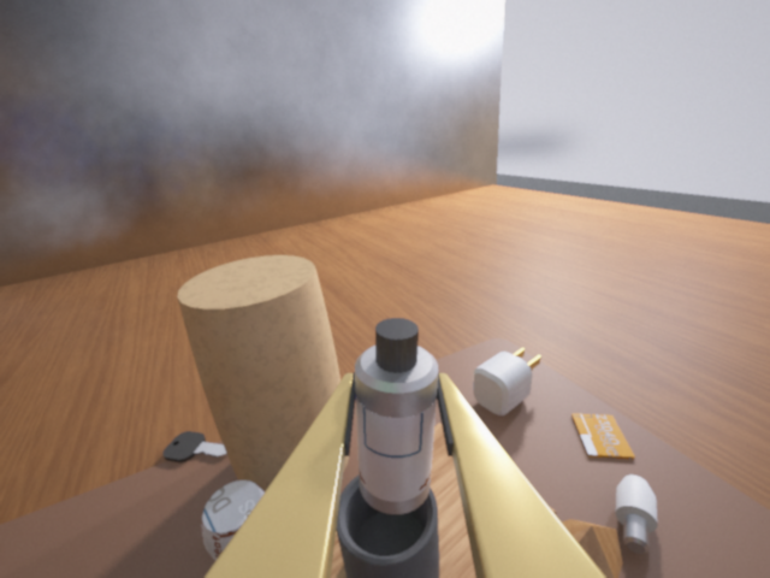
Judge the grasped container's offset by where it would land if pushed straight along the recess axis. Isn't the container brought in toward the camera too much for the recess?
Yes
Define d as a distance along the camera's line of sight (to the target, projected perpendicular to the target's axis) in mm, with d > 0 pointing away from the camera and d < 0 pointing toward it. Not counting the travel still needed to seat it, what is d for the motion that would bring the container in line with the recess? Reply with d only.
1.0
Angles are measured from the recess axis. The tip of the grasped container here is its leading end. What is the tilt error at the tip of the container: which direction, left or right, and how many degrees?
Left, 5°
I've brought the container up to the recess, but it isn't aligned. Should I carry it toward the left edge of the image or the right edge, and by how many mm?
The left edge, 4.4 mm
